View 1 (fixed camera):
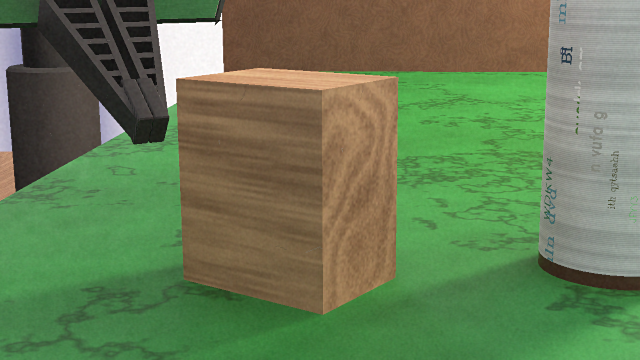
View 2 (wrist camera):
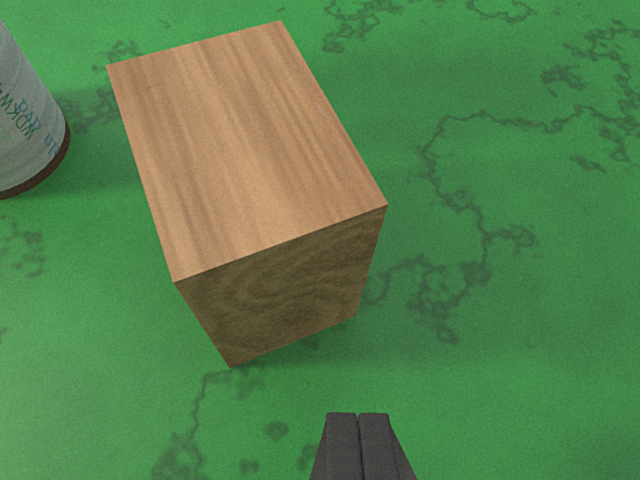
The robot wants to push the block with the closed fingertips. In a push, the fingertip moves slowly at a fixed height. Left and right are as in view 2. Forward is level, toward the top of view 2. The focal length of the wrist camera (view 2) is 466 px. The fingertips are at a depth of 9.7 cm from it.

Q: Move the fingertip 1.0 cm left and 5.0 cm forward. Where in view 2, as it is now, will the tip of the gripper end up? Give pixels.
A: (308, 224)

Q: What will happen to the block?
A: It slides, and turns counterclockwise by about 10° (seen from above).

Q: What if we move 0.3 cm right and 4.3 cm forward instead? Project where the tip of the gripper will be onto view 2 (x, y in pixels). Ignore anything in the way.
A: (362, 250)

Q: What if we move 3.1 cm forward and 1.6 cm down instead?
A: (345, 316)

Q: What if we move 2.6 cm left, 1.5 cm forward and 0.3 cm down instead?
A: (236, 364)
